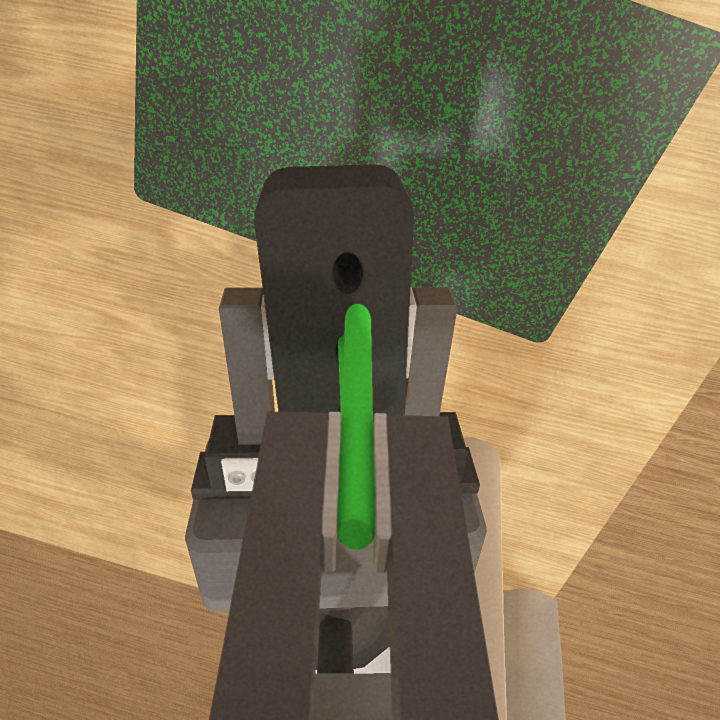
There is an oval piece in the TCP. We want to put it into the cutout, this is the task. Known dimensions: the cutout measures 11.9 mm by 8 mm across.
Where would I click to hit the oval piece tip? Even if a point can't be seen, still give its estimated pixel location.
(358, 319)
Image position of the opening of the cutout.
(347, 274)
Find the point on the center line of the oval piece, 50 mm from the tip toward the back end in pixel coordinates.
(356, 480)
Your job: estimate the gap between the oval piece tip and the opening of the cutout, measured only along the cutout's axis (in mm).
10 mm
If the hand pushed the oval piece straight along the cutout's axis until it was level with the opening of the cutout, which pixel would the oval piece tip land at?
(356, 302)
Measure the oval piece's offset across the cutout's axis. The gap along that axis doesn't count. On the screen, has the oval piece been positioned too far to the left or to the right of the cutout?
It has been positioned too far to the right.
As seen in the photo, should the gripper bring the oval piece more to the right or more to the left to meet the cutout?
It should bring it more to the left.
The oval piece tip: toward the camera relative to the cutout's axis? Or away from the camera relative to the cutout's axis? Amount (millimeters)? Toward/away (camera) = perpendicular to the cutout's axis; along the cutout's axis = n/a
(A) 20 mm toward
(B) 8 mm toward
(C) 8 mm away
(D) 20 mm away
C
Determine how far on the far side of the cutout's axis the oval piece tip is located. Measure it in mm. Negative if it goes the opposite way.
+8
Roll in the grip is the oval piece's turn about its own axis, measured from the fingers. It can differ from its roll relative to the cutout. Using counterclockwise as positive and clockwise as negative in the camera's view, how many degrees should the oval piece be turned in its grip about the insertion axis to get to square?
-5°
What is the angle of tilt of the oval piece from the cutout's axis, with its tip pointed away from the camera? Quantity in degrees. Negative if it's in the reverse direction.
-6
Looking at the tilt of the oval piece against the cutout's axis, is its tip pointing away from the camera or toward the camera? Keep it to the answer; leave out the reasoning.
Toward
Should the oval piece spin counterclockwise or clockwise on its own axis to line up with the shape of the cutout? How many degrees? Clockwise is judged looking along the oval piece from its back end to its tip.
Clockwise, 2°
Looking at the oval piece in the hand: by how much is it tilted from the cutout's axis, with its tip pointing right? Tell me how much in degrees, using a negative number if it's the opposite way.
+4
